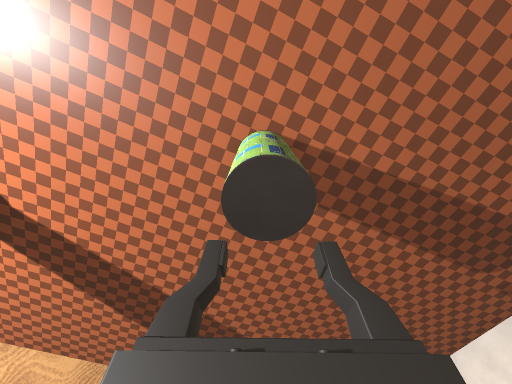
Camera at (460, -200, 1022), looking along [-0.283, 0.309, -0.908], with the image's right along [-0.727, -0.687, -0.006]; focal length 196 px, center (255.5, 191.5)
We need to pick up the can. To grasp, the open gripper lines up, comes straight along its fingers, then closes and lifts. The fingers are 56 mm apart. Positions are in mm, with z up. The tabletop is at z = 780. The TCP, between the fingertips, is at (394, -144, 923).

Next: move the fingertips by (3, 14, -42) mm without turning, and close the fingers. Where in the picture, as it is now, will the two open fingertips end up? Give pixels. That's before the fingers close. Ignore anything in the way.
(221, 220) and (286, 221)

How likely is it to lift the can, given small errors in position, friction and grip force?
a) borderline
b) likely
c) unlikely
c
